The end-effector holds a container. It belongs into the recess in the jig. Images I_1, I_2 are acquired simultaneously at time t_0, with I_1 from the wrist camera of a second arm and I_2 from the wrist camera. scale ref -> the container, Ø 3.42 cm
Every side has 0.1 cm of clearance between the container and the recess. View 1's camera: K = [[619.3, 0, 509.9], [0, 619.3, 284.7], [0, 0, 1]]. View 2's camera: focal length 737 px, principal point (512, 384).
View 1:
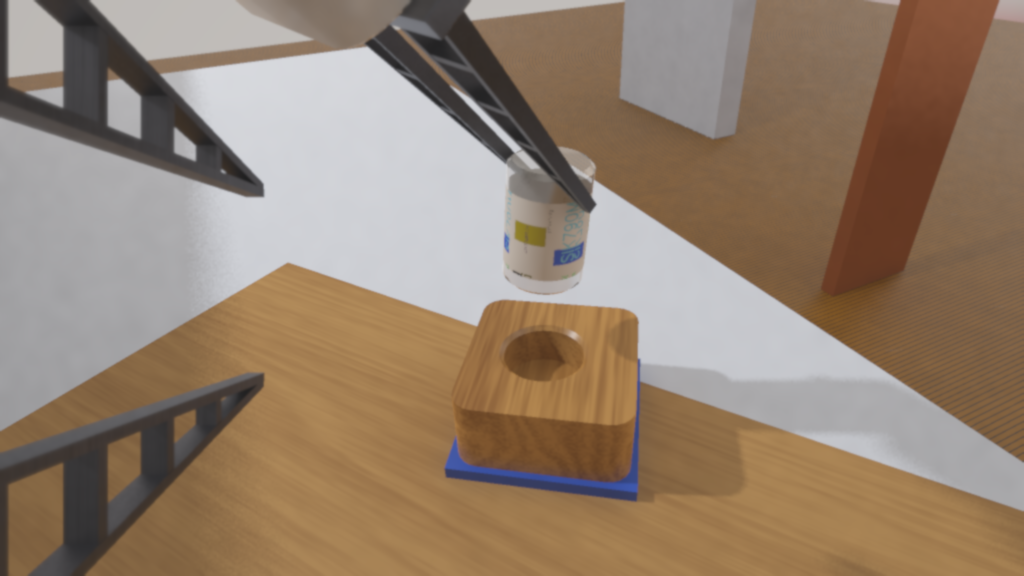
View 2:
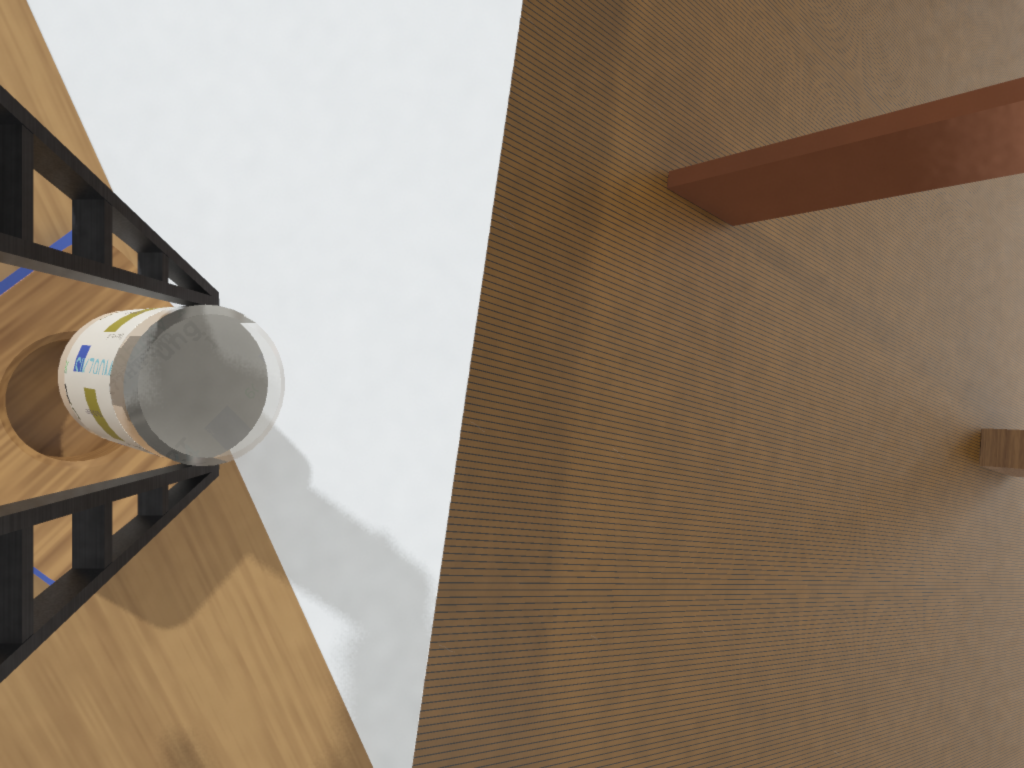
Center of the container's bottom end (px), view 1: (542, 275)
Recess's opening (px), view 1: (543, 351)
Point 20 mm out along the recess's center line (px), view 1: (543, 315)
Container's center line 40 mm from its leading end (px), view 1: (549, 189)
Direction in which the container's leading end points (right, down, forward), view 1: [-0.04, 0.84, 0.54]
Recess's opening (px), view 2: (80, 399)
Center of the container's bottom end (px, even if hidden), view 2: (130, 376)
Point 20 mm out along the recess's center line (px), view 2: (96, 401)
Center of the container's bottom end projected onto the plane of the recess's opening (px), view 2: (99, 377)
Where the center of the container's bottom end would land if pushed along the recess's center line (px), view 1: (543, 340)
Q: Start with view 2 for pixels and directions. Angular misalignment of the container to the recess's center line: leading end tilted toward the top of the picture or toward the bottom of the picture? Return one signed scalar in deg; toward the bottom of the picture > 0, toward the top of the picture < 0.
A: -3
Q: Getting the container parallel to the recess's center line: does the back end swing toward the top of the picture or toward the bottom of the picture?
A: Up
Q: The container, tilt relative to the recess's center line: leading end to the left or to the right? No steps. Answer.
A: Left
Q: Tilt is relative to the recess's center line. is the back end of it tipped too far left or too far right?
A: right
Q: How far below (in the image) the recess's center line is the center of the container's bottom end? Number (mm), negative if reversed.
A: -6.6
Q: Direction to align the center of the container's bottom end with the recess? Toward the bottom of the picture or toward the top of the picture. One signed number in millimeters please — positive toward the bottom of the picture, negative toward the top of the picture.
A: 6.6
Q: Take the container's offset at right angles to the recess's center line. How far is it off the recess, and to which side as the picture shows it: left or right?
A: 4.8 mm to the right
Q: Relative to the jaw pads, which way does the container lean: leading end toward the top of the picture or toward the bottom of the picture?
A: Up
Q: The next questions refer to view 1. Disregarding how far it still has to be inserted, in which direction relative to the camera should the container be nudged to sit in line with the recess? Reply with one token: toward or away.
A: toward
